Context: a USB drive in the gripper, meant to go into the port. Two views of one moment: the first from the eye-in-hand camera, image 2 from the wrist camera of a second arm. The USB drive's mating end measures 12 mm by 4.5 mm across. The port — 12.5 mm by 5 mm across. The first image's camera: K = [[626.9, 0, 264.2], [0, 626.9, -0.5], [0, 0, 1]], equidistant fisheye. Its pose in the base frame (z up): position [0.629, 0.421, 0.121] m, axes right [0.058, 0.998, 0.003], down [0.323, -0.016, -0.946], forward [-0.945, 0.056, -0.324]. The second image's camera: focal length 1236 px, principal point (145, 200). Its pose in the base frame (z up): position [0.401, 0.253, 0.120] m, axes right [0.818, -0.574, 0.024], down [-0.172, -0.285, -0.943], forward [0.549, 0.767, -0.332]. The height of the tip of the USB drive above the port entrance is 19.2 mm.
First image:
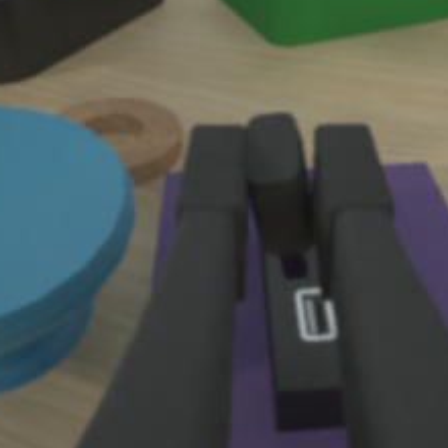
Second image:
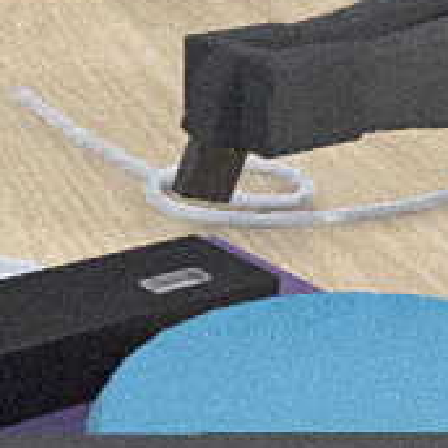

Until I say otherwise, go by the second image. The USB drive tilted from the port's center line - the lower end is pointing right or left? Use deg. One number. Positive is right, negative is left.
-17
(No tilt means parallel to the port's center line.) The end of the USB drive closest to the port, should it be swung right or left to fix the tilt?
It should be swung right.
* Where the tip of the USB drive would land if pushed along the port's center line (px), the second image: (196, 287)
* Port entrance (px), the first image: (315, 313)
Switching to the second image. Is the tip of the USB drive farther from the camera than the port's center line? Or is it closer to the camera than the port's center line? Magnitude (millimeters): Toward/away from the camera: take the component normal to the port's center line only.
Closer, 3.0 mm
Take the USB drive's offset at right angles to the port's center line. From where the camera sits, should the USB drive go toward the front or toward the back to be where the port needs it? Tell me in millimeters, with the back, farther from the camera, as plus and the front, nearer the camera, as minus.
+3.0 mm
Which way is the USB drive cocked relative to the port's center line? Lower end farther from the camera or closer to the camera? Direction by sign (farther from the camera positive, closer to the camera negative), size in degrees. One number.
-1
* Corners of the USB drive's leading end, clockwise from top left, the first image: (281, 228), (305, 225), (309, 278), (284, 281)
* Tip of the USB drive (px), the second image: (200, 196)
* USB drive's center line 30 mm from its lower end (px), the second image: (253, 52)
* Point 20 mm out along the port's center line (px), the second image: (179, 186)
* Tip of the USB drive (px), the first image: (295, 252)
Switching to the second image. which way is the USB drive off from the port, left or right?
right
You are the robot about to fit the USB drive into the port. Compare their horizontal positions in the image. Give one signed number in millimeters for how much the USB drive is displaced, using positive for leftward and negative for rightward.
-4.2 mm
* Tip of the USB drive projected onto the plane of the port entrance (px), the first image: (292, 320)
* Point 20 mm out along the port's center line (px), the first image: (320, 243)
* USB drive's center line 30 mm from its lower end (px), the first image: (272, 146)
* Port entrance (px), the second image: (175, 280)
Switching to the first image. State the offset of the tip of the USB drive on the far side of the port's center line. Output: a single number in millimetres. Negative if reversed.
-2.2
